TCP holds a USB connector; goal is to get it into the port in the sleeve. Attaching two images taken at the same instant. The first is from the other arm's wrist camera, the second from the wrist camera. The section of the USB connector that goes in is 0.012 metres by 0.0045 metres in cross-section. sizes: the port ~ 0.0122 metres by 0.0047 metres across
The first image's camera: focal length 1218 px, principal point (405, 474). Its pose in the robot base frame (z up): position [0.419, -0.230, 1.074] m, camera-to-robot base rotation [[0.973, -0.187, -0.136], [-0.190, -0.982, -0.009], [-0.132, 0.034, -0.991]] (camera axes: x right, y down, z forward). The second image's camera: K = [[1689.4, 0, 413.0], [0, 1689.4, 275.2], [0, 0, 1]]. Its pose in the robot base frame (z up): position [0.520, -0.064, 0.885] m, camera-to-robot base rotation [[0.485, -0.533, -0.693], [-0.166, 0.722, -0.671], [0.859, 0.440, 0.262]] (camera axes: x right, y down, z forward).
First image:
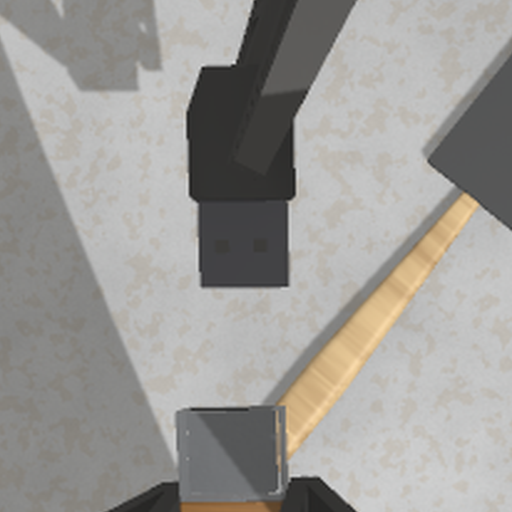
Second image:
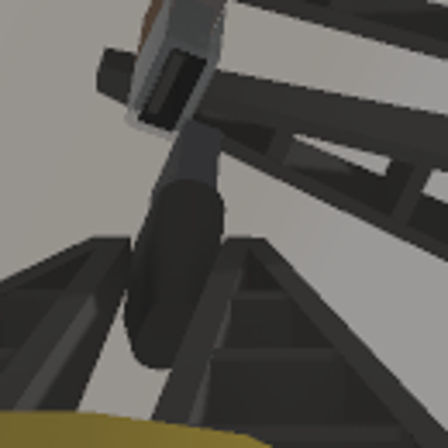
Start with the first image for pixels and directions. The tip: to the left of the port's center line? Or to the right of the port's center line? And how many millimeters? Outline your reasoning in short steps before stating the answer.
Tip at (245, 287), port at (231, 408)
Gap along the axis ≈ 17.2 mm
Pushed straight in, it lands at (250, 409)
Its miss has a component of 19.6 px to the right
Scale that way ≈ 7.06 px/mm
Offset = 19.6 / 7.06 = 2.8 mm
Final answer: 2.8 mm right
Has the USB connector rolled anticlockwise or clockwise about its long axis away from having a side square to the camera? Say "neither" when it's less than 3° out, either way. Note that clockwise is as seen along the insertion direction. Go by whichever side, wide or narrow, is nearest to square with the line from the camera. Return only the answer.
Clockwise
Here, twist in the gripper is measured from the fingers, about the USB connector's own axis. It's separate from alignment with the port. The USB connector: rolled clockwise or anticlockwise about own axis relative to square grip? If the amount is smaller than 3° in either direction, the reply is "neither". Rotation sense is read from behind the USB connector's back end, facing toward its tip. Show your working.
Across its tip, its midline runs from (202, 288) to (288, 287)
Square in the fingers, that would run from (203, 288) to (286, 287)
So it's rolled about 24° clockwise
Final answer: Clockwise
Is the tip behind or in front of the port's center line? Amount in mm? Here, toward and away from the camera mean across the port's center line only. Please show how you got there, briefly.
The first image: tip at (245, 287), port at (231, 408)
The second image: tip at (186, 161), port at (172, 90)
Let g be the gap along the axis, d the offset away from the first image's camera, and s the offset to the right in the first image
s ≈ 2.8 mm
In the first image it looks 16.9 mm out along the axis: 1.0 g + 0.09 d = 16.9
In the second image it looks 2.8 mm across the axis (right is positive): -1.0 d + 0.05 s = 2.8
Solving: g = 17.1 mm, d = -2.7 mm
Final answer: 2.7 mm in front
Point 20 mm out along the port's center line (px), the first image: (224, 268)
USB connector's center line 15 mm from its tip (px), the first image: (242, 178)
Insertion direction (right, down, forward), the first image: [0.03, 0.99, 0.15]
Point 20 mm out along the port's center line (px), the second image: (157, 190)
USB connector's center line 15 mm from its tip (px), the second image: (176, 244)
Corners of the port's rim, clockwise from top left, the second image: (172, 46), (208, 60), (172, 133), (136, 120)
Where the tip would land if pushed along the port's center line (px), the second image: (197, 77)
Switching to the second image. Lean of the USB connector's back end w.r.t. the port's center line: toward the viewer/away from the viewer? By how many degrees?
1° toward
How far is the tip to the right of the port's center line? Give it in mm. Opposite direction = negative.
2.8
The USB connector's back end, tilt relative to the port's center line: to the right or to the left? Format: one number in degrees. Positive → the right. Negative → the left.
0
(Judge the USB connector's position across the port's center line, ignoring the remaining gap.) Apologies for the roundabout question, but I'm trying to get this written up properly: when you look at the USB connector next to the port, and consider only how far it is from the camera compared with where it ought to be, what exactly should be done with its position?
Move it farther from the camera
